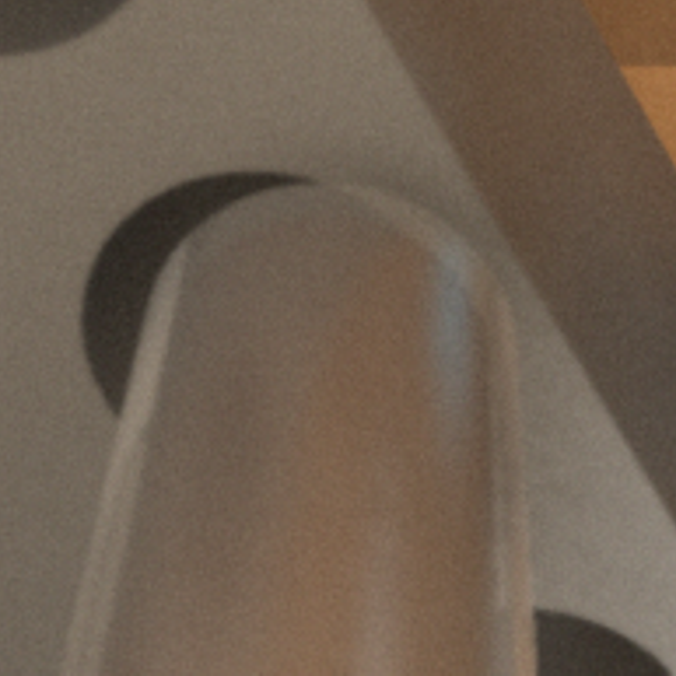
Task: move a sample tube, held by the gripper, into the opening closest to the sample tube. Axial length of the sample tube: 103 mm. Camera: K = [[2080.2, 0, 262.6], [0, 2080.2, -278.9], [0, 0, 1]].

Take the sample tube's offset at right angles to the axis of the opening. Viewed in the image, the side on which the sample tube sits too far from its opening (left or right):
Right

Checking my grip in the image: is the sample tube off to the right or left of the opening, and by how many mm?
Right, 4.5 mm

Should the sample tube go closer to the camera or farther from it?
Farther

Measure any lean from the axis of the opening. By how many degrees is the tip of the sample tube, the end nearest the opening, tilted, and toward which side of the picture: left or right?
3.1° to the left

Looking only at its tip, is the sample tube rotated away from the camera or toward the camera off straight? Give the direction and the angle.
Away from the camera, 1.6°
